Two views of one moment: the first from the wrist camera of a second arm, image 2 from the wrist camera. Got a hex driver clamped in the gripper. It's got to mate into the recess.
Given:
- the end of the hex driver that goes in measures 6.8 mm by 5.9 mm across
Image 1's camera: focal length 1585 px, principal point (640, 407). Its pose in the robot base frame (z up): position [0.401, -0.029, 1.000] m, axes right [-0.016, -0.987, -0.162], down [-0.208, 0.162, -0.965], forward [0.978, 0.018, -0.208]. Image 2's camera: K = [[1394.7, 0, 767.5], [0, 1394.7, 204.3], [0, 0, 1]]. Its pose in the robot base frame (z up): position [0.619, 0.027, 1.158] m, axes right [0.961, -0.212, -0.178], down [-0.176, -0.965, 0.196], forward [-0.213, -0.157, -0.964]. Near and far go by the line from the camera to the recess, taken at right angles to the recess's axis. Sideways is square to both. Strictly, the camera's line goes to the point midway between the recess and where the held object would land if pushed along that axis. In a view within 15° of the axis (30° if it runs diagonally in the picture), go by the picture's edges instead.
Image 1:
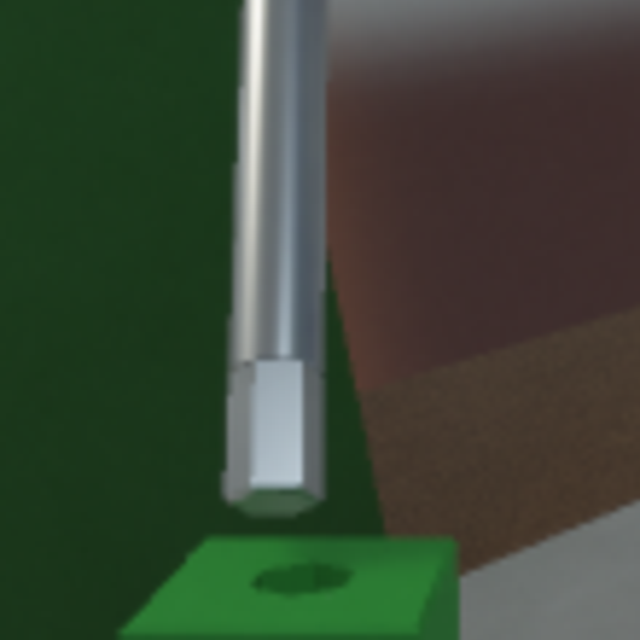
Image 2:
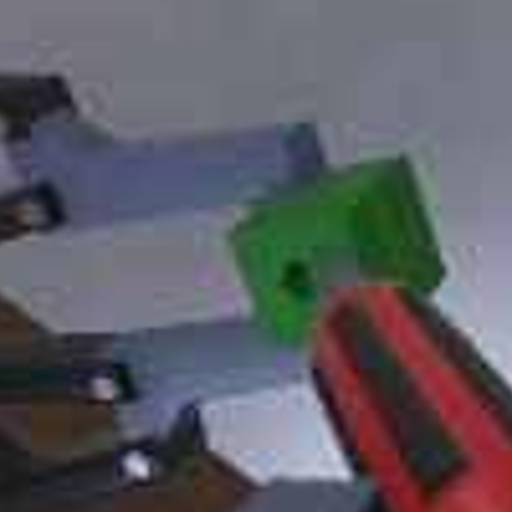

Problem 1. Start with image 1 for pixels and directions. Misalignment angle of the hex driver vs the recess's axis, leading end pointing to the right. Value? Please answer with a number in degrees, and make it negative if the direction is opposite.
-4

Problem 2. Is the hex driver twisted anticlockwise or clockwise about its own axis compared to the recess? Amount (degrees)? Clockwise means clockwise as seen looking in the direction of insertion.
Can't tell exactly from this view: probably between 22 degrees clockwise and 6 degrees anticlockwise. A closer look or another angle would help.

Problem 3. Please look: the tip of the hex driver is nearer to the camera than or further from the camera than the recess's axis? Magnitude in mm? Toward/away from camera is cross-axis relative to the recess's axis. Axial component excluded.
7.1 mm further

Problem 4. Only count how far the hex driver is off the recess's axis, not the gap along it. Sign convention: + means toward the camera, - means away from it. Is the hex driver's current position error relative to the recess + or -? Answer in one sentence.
The error is -.

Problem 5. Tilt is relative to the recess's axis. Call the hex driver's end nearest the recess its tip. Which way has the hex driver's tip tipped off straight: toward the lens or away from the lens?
Toward the lens, by 34°.

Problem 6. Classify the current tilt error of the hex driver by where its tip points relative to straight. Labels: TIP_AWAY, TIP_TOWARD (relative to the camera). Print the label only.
TIP_TOWARD

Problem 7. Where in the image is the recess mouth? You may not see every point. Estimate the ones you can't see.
(302, 578)

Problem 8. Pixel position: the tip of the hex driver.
(273, 504)

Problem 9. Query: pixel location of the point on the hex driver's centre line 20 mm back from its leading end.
(279, 256)

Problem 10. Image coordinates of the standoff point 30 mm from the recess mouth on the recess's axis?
(281, 133)

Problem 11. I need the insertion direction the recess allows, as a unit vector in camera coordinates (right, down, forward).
[0.00, 0.98, 0.21]

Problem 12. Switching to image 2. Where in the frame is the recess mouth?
(303, 281)

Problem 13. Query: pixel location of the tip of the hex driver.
(325, 263)

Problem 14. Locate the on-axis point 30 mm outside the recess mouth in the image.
(200, 373)

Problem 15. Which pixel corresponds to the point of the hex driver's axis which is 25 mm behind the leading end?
(348, 298)

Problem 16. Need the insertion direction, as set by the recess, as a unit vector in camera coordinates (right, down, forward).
[0.14, -0.35, 0.93]

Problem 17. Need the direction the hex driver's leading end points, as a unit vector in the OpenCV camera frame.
[-0.41, -0.14, 0.90]

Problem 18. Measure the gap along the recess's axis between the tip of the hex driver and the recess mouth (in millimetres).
3.4

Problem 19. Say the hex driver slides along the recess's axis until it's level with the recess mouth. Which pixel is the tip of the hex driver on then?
(335, 254)

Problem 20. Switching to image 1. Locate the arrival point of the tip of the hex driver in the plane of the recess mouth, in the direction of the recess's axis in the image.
(275, 550)
